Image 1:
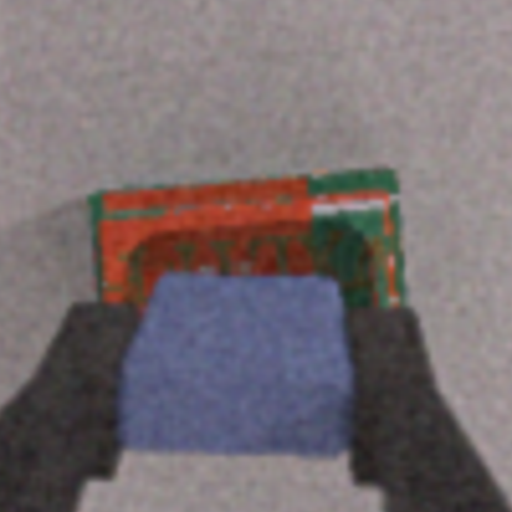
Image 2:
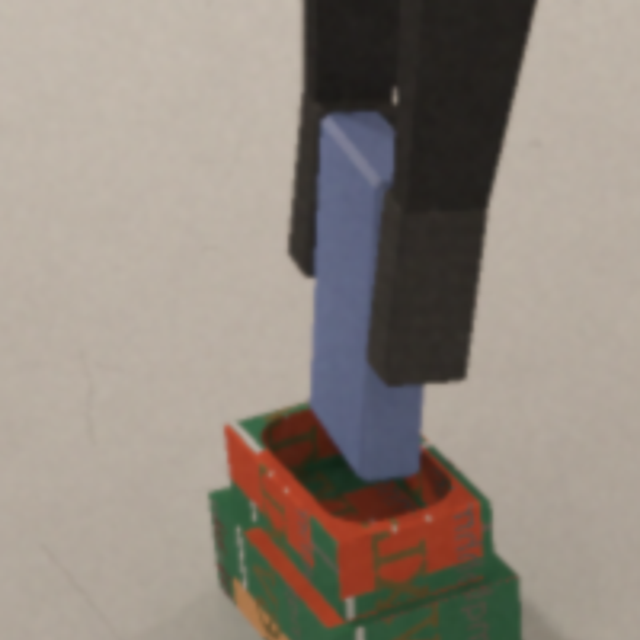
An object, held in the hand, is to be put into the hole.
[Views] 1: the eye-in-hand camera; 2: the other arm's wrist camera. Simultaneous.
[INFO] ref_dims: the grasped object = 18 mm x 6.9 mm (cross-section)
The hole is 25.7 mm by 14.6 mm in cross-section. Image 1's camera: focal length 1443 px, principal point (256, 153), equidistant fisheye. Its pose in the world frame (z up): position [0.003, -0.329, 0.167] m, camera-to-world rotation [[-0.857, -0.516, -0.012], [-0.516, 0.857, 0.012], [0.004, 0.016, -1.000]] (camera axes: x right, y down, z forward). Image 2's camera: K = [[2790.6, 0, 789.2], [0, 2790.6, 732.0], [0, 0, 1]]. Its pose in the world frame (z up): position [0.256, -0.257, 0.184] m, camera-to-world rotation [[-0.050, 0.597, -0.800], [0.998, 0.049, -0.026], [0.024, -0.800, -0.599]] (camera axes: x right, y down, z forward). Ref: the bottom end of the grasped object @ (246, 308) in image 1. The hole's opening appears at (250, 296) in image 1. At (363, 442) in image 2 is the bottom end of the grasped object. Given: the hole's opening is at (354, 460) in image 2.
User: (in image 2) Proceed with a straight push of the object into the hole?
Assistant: No. Swing the object's rear end 7° to the left, pivoting on its leading end. Twist it 6° anticlockwise, as seen from its rear end. Then push it straight in.
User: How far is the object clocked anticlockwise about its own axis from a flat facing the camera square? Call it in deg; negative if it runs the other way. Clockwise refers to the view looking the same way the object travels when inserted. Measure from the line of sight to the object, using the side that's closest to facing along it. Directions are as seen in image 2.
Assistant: 21
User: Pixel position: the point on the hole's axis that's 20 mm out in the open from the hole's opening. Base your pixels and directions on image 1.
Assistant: (250, 322)
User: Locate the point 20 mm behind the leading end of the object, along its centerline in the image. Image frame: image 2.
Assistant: (372, 276)
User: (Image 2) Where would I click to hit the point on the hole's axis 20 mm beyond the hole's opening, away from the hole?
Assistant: (341, 297)
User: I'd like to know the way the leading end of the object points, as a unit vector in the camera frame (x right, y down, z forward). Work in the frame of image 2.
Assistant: [-0.14, 0.81, 0.57]
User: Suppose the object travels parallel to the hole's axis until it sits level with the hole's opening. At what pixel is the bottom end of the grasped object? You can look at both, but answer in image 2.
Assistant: (364, 459)
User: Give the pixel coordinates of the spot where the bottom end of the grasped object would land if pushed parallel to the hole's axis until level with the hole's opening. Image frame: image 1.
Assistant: (246, 305)
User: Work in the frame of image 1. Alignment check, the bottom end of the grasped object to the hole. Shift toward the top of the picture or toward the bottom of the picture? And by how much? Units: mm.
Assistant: 1.0 mm up
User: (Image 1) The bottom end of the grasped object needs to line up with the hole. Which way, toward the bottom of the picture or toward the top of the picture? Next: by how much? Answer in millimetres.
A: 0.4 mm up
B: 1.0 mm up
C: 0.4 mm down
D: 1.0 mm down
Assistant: B
